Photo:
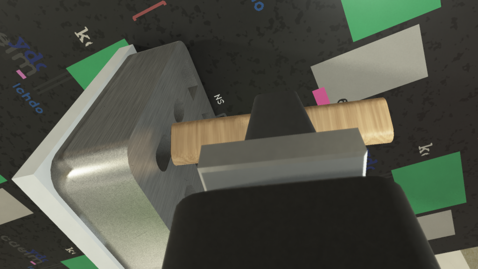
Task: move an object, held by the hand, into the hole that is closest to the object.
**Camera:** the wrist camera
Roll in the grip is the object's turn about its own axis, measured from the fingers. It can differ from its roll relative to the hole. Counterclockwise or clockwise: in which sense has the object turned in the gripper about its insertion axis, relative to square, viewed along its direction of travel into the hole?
Counterclockwise
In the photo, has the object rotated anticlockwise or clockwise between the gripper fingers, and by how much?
It has rotated 31° anticlockwise between the fingers.
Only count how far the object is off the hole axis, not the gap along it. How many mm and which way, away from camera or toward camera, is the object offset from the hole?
3.3 mm away from the camera.
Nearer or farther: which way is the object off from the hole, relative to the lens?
Farther
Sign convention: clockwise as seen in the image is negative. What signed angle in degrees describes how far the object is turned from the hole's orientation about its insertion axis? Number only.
32
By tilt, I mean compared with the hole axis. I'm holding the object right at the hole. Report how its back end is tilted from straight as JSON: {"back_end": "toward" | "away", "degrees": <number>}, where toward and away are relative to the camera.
{"back_end": "away", "degrees": 5}
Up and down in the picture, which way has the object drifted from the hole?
Up
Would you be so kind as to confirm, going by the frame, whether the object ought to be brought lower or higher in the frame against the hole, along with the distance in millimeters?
Lower, 2.5 mm
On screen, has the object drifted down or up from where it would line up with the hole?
Up
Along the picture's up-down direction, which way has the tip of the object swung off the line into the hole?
Upward
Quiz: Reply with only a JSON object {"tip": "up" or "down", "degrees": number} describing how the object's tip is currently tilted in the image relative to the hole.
{"tip": "up", "degrees": 5}
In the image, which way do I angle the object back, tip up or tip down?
Tip down
